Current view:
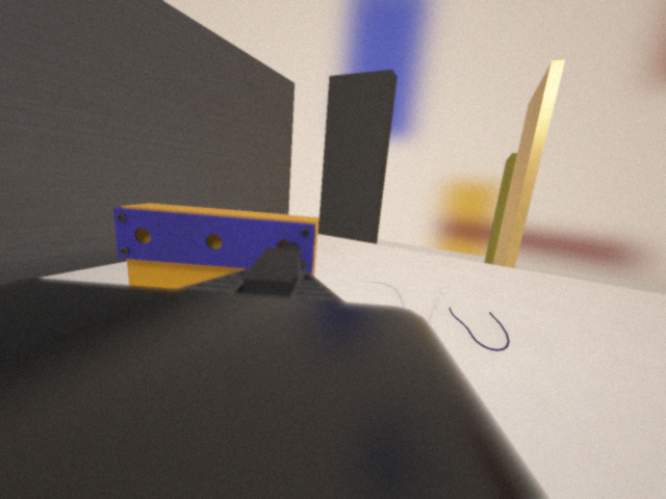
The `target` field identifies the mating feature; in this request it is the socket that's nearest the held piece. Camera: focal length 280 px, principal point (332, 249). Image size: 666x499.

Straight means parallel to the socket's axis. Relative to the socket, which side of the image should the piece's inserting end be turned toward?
Right
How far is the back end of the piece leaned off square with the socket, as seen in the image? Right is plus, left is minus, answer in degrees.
3°
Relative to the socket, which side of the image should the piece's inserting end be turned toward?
Right
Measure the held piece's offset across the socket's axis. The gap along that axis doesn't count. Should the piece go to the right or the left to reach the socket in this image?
The left
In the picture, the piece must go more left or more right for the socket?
More left
